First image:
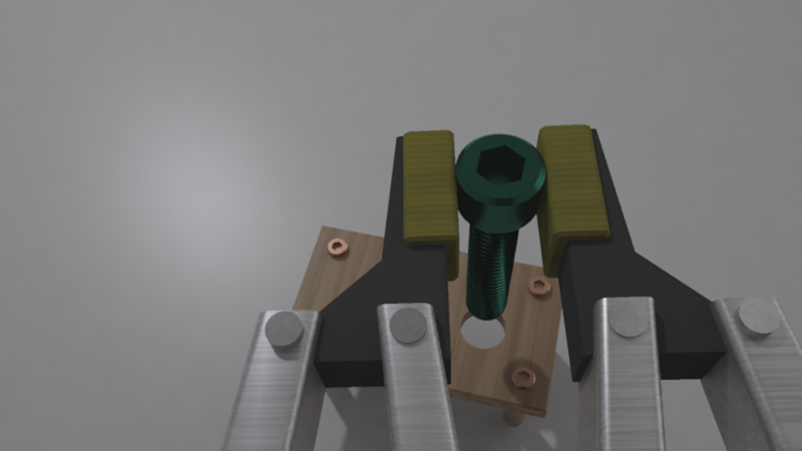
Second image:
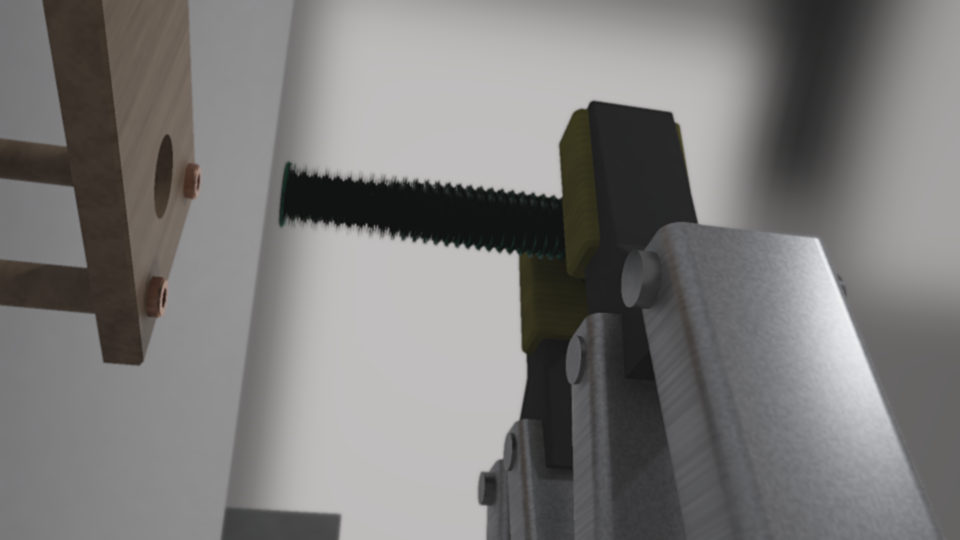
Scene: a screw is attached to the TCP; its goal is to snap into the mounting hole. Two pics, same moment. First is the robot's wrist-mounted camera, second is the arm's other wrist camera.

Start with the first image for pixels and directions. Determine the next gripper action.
It's lined up and straight, so push it straight in.
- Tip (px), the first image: (486, 302)
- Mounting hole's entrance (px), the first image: (483, 327)
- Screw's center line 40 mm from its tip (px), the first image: (498, 184)
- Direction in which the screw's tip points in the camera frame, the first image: [0.06, 0.52, 0.85]
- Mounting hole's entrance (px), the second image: (163, 176)
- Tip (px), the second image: (282, 194)
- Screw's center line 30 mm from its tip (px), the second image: (536, 225)
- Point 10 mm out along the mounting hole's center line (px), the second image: (256, 187)
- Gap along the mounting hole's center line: 13.0 mm
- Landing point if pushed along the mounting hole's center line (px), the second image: (163, 180)
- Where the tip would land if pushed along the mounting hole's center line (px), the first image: (483, 329)
